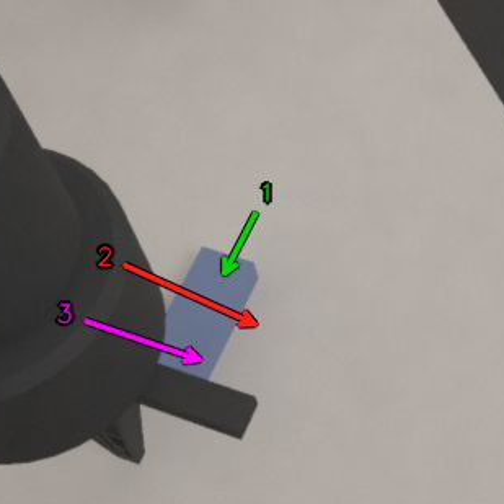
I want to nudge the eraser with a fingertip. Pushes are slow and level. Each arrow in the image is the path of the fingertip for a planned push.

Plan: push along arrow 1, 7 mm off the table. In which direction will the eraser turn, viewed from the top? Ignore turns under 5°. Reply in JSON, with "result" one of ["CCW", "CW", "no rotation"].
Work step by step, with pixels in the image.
The push goes from (255, 213) to (224, 273).
In the image, it goes mostly down.
The center of mass is at (199, 321).
The push's line passes through the center of mass.
Pushing down, through the center of mass, slides it with almost no turn.
Answer: {"result": "no rotation"}
